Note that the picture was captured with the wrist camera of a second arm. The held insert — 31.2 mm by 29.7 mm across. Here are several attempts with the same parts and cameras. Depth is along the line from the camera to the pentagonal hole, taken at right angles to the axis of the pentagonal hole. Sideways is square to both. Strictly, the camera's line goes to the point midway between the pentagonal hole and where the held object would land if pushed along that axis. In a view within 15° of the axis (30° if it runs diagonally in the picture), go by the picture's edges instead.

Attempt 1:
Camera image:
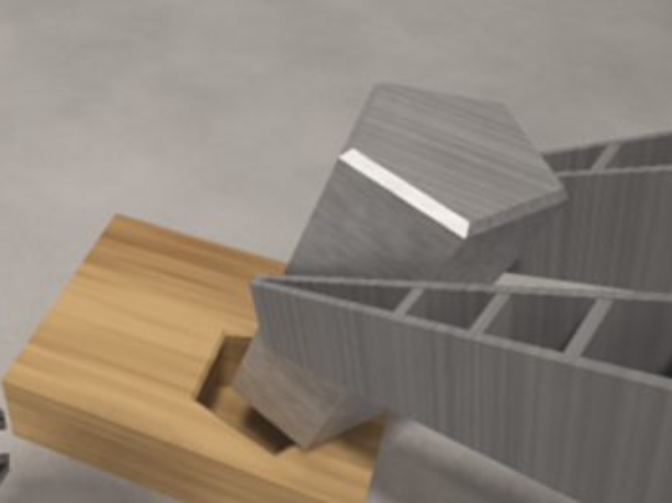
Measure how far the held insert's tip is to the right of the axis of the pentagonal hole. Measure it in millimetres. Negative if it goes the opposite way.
6
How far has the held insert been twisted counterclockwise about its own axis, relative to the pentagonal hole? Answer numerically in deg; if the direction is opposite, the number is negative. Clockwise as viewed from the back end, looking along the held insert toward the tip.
-2
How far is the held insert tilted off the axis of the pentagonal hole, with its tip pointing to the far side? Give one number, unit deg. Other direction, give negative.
1
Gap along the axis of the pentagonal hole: 3 mm

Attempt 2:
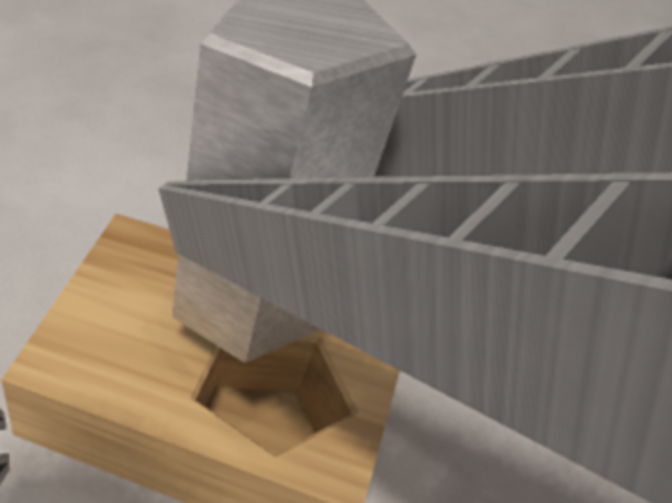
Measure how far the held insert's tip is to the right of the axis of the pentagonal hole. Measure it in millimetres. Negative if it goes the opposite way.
-10
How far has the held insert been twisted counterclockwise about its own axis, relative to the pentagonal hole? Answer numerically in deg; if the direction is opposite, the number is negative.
-1
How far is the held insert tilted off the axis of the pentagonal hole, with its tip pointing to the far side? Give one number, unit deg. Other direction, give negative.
-3
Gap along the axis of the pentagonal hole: 7 mm

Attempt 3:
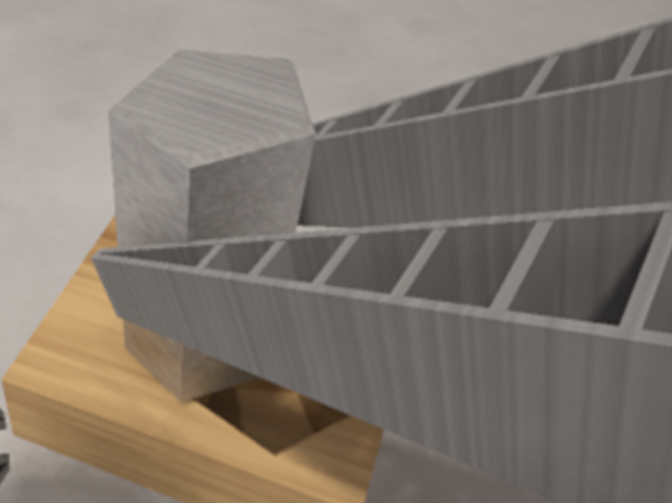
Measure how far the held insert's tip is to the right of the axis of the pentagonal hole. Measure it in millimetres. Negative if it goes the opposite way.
-17
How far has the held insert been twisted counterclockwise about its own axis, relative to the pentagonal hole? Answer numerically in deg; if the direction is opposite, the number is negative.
-11
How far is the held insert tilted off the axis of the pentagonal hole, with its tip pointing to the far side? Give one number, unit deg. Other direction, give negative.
1
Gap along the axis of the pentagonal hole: 1 mm

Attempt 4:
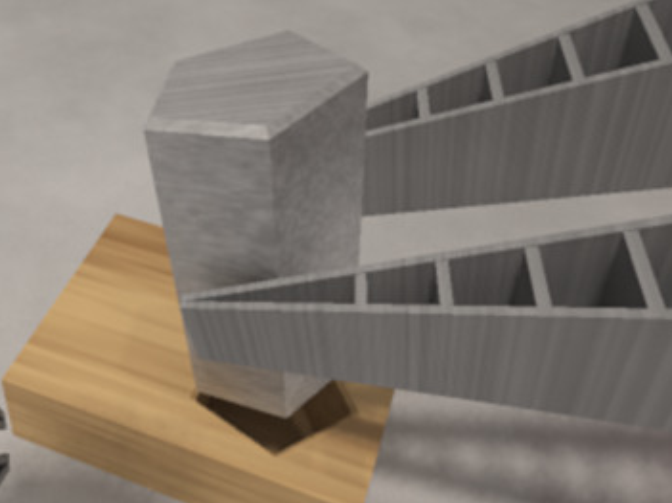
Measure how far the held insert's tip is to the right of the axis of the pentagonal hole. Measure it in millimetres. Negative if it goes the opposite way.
-2
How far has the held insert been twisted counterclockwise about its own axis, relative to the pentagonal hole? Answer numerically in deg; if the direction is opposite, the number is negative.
10
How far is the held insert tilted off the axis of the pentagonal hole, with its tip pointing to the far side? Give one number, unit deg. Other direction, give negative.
-1
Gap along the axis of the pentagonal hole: 7 mm

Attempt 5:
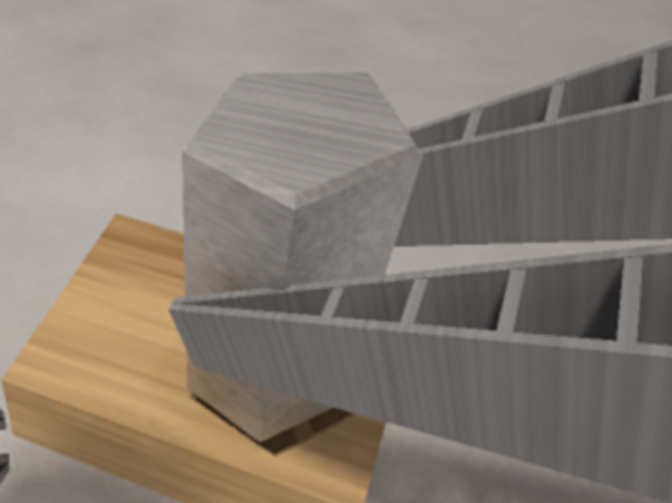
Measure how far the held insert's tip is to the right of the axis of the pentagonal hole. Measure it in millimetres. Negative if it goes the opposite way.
-2
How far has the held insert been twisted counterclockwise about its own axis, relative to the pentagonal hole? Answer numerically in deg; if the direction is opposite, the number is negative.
-5
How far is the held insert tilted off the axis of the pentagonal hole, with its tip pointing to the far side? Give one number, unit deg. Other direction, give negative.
3
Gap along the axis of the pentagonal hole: 4 mm

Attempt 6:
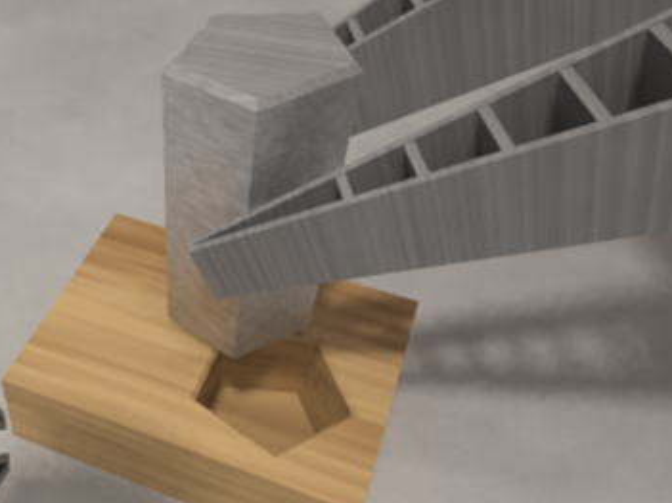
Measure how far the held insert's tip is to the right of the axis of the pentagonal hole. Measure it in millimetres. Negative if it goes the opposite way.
-12
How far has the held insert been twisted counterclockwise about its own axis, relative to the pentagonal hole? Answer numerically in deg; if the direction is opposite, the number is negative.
-3
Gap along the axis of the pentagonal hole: 2 mm
